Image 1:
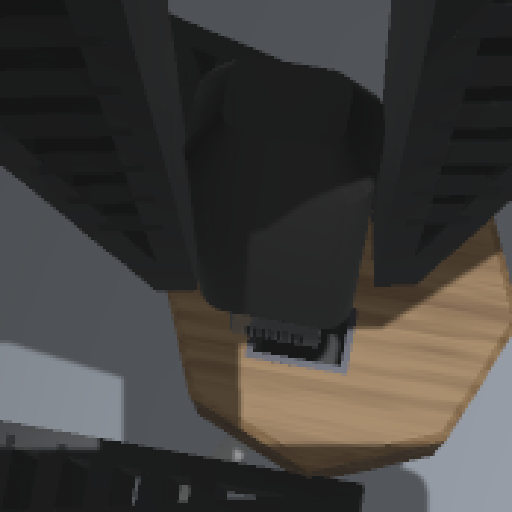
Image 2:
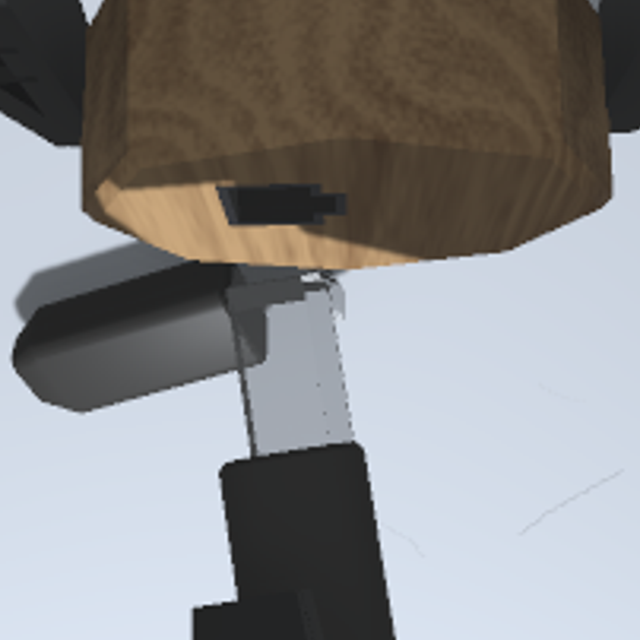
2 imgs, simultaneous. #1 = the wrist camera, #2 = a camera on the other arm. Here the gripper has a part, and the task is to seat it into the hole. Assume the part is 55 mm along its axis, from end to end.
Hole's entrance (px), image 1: (301, 333)
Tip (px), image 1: (278, 317)
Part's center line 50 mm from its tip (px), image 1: (286, 127)
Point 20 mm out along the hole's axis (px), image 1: (302, 298)
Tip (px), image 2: (267, 293)
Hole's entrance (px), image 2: (272, 205)
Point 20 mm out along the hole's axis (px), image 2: (275, 420)
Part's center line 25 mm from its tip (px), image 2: (310, 572)
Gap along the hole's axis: 8.9 mm
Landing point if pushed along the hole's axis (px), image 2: (265, 197)
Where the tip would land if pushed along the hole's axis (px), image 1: (279, 332)
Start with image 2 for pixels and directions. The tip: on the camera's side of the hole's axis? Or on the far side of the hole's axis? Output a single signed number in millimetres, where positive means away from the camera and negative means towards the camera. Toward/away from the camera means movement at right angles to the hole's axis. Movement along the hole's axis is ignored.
-3.1
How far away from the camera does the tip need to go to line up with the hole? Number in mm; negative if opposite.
+3.1
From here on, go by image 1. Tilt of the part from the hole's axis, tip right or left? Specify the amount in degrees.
Left, 1.5 degrees
